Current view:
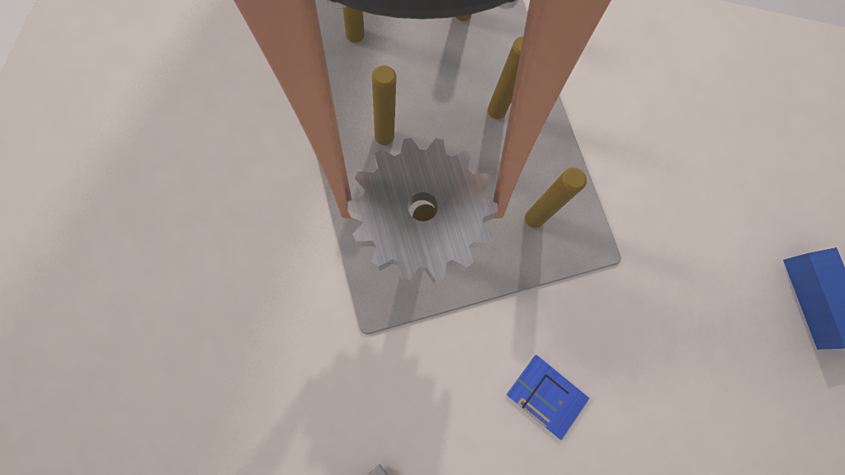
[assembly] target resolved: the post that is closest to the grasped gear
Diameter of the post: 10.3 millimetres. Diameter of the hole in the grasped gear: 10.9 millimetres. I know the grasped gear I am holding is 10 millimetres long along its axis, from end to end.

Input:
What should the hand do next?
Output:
Tilt the grasped gear's upper end 2 degrees to the far side, pivoting on its lower end. Move the grasped gear 1.7 mm right. Then guide it straight on.
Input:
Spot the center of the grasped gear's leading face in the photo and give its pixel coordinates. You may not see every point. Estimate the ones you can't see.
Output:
(422, 213)
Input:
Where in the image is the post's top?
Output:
(426, 215)
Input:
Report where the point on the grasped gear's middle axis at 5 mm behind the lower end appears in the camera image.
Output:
(422, 210)
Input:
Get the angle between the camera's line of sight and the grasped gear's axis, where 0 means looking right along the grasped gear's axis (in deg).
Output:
16
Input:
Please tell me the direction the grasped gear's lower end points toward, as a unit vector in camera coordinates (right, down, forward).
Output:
[-0.03, 0.22, 0.98]
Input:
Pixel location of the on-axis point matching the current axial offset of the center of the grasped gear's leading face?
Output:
(426, 213)
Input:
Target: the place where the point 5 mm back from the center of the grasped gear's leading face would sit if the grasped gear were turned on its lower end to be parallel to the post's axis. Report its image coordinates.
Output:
(423, 209)
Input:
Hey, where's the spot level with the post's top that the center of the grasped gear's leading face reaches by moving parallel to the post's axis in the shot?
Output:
(421, 216)
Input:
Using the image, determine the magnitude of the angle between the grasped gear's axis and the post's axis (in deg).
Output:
3
